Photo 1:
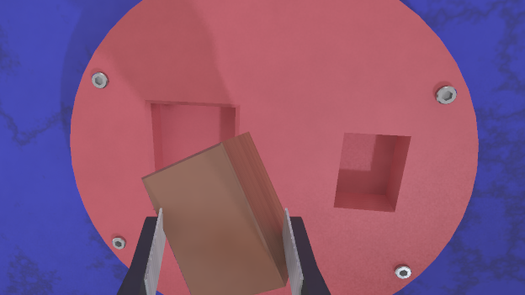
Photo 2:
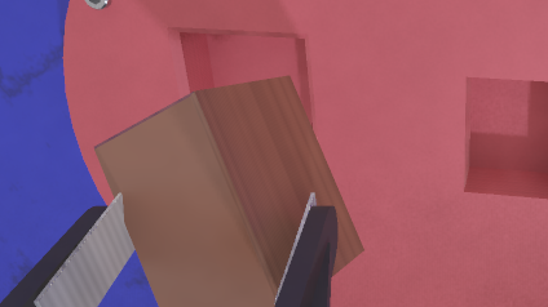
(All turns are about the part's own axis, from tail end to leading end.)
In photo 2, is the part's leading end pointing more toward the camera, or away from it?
away
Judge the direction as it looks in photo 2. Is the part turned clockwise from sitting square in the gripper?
no
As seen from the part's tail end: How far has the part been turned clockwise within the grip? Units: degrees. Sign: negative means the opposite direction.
-25
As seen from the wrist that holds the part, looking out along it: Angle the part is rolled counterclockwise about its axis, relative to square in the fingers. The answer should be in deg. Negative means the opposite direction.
25
